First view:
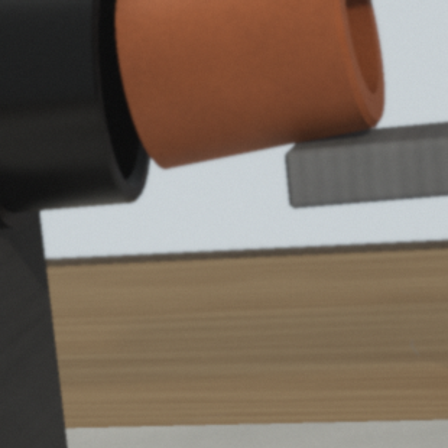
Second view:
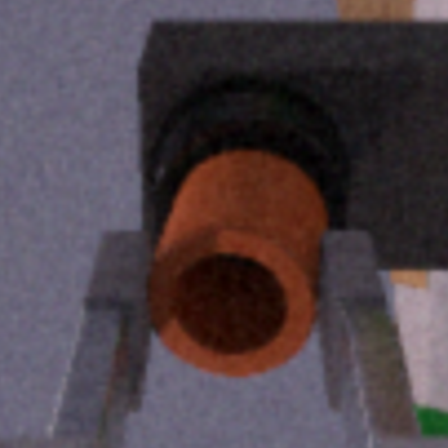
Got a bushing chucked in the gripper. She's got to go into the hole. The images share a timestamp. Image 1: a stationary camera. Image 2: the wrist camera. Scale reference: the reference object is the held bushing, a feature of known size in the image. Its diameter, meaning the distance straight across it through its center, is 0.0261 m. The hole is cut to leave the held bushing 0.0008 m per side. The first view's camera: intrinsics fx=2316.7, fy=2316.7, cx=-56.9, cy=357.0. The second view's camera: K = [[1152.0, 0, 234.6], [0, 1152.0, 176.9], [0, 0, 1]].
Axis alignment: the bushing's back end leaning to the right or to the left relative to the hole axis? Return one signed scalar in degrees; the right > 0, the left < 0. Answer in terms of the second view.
-7
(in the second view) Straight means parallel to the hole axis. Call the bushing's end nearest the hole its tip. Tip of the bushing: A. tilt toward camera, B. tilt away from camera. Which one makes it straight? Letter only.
B
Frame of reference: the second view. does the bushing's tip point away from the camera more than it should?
no
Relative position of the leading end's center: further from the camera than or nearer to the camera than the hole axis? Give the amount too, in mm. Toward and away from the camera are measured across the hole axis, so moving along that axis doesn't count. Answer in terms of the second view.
Further, 0.4 mm
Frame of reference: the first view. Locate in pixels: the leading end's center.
(148, 74)
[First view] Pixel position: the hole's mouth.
(125, 76)
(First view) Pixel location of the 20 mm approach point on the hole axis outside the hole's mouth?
(272, 62)
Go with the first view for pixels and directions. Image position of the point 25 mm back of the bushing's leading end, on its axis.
(330, 35)
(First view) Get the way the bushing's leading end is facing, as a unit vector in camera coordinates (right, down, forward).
[-0.92, 0.16, 0.37]
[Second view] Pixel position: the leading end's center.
(249, 220)
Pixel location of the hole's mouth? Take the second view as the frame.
(249, 211)
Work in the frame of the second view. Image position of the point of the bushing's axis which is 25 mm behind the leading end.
(233, 291)
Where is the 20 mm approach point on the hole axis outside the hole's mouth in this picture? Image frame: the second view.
(251, 259)
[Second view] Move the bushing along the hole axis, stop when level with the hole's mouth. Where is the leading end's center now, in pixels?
(249, 213)
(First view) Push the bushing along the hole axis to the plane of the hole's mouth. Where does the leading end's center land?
(124, 77)
